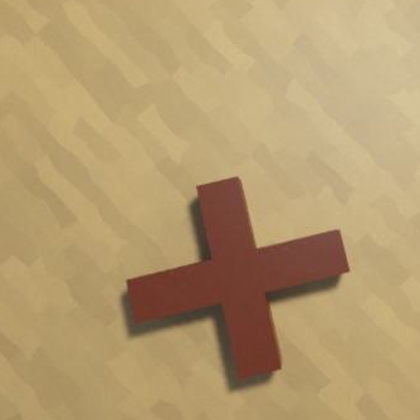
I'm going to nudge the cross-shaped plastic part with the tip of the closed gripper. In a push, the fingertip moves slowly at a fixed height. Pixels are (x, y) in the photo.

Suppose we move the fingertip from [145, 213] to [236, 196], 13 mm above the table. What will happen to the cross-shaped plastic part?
It slides, and turns clockwise by about 30° (seen from above).
